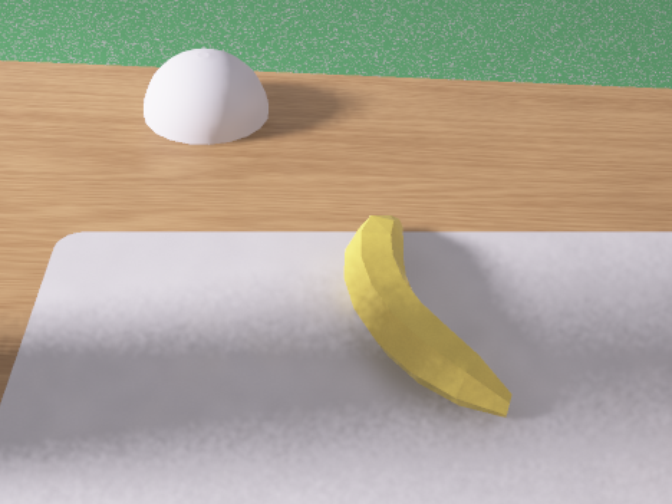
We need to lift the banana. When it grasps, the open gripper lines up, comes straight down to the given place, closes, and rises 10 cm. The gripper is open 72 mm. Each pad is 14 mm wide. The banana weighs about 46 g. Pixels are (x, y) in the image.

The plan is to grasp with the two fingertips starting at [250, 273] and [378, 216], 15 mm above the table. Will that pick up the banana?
No
